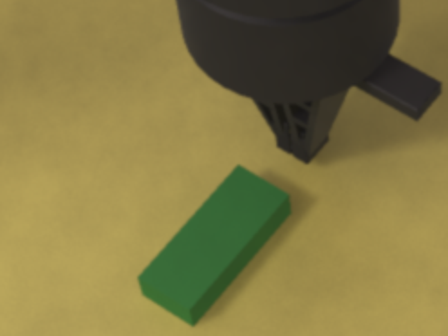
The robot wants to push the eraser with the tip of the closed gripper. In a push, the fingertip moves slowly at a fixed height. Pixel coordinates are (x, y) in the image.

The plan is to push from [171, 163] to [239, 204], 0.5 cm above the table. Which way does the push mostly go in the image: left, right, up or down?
right

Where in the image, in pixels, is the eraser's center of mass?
[216, 244]

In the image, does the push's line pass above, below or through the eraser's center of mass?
Above it

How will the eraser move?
It slides, and turns clockwise by about 25° (seen from above).
